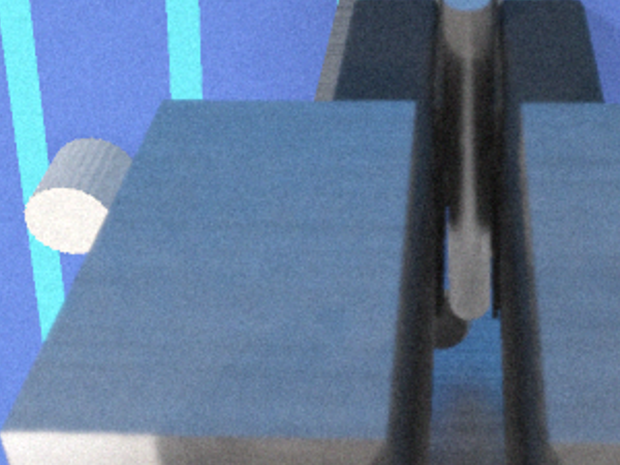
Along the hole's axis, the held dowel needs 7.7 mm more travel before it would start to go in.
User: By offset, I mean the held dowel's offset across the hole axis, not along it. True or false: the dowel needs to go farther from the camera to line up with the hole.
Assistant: True
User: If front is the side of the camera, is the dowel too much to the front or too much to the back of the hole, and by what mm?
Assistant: Too much to the front, 4 mm.
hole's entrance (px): [441, 318]
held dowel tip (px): [469, 299]
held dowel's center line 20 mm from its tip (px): [468, 153]
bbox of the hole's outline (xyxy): [414, 293, 467, 345]
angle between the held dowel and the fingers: 89 degrees
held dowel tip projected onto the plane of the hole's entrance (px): [469, 350]
